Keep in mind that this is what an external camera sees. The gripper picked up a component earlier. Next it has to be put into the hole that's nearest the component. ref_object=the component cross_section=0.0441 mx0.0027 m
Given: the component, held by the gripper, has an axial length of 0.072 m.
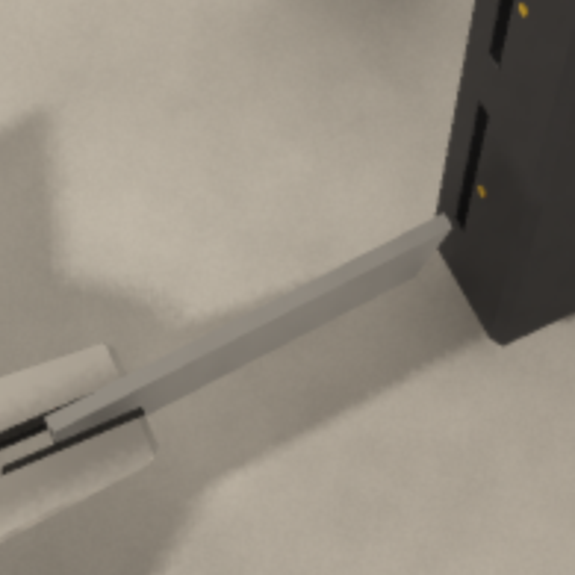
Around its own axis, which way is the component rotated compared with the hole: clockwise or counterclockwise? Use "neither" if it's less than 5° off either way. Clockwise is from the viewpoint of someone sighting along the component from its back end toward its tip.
clockwise

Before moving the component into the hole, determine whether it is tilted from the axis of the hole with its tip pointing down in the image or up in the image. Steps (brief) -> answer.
Tip at (429, 246)
50 mm back along its center line: (171, 379)
If it were straight, that would be at (165, 365)
The difference has a component of 14.8 px down in the image
At about 5.97 px/mm, that's 14.8 / 5.97 = 2.5 mm
Its back end leans asin(2.5 / 50) = 3° that way, so its tip points up in the image
=> up

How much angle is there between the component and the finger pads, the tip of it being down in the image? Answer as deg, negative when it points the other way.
-4

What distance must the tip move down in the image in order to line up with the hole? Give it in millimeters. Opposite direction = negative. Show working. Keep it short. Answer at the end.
Tip at (429, 246), hole at (470, 169)
Gap along the axis ≈ 12.3 mm
Pushed straight in, it lands at (492, 218)
Its miss has a component of 53.0 px down in the image
Scale that way ≈ 5.78 px/mm
Offset = 53.0 / 5.78 = 9.2 mm
=> -9.2

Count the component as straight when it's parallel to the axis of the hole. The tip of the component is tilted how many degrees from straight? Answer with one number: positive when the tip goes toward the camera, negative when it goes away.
+2°

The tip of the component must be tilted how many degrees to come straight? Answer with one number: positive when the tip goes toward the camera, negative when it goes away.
-2°
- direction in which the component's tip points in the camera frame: [0.88, -0.45, 0.16]
